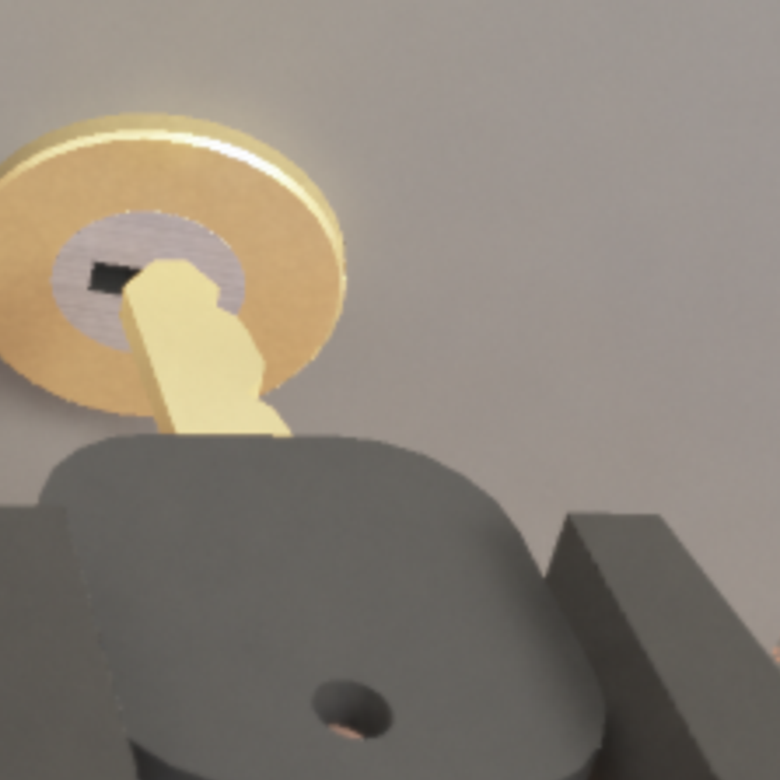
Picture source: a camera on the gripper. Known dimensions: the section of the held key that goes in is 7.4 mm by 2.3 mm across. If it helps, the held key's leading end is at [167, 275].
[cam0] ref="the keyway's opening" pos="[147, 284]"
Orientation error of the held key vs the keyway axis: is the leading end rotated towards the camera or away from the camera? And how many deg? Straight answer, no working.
Away, 5°

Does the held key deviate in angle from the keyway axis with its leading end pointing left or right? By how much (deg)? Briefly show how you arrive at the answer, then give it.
Leading end at [167, 275]
30 mm back along its center line: [292, 596]
If it were straight, that would be at [153, 626]
The difference has a component of 137.0 px right
At about 18.87 px/mm, that's 137.0 / 18.87 = 7.3 mm
Its back end leans asin(7.3 / 30) = 14° that way, so its leading end points left
So: Left, 14°

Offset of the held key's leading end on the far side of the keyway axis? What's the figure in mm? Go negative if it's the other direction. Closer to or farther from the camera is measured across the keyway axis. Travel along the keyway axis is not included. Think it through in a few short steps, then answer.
Leading end at [167, 275], keyway at [147, 284]
Gap along the axis ≈ 7.7 mm
Pushed straight in, it lands at [170, 202]
Its miss has a component of 83.3 px towards the camera
Scale that way ≈ 10.95 px/mm
Offset = 83.3 / 10.95 = 7.6 mm
So: -7.6

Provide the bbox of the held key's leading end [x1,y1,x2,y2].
[148, 260, 187, 290]

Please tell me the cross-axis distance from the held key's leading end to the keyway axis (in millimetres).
7.7 mm

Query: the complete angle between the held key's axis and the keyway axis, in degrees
15°
